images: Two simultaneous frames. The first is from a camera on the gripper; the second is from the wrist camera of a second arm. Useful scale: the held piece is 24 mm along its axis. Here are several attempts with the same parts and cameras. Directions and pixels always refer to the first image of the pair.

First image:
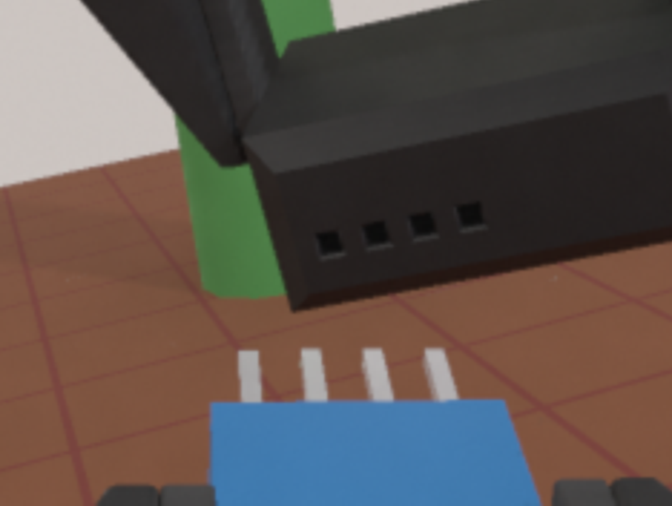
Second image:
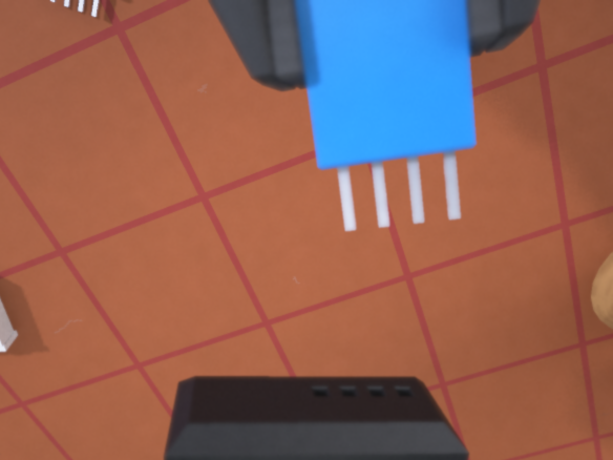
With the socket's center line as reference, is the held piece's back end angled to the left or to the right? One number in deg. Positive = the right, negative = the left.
+13

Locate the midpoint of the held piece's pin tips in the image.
x=341, y=358

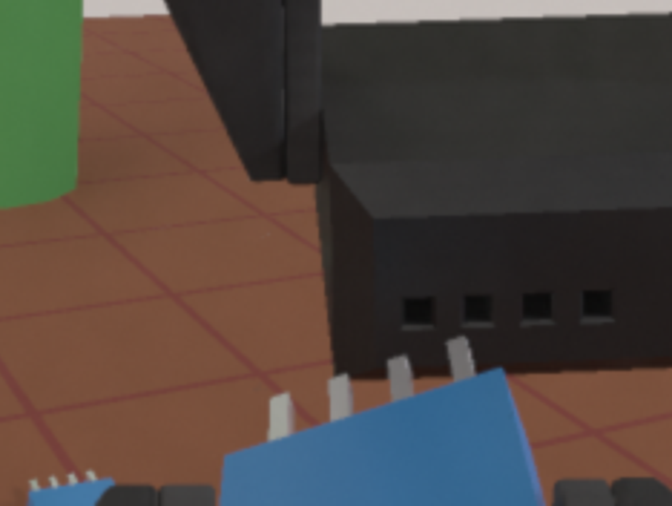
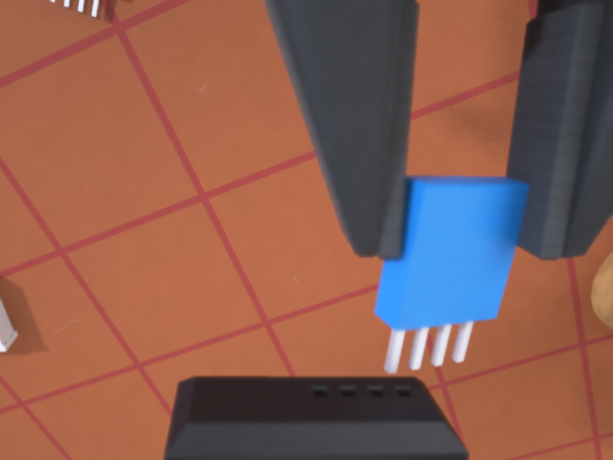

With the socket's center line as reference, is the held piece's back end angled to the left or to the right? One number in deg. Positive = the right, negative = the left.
-2

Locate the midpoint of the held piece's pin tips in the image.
x=370, y=375

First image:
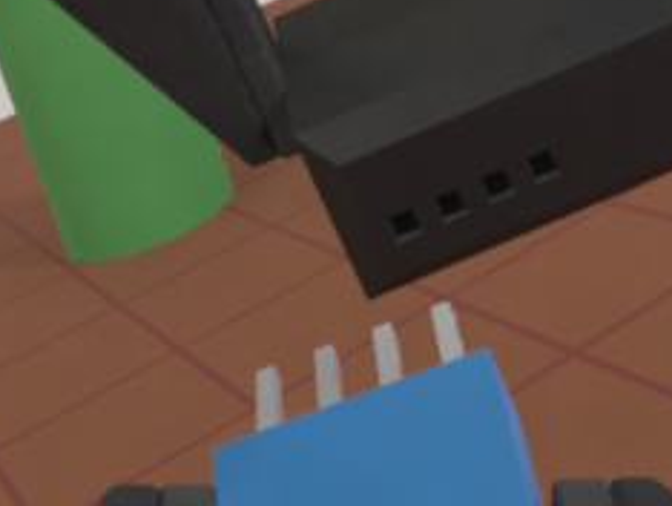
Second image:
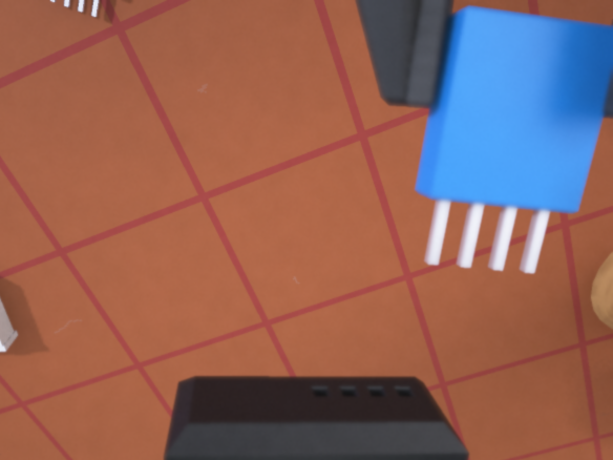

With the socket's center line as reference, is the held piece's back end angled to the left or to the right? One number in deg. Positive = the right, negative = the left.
-3

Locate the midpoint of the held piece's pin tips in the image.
x=355, y=343

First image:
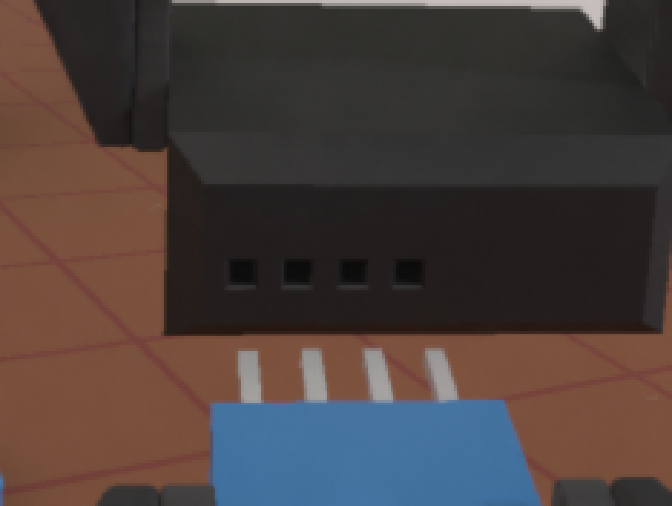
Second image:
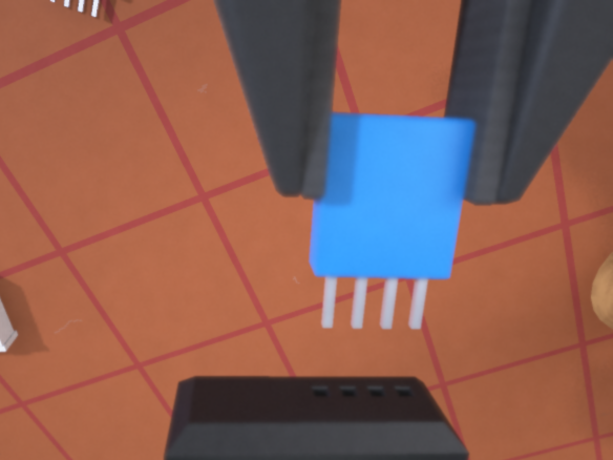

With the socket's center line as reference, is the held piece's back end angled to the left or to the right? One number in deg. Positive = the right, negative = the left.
0

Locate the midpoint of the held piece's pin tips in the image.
x=341, y=358
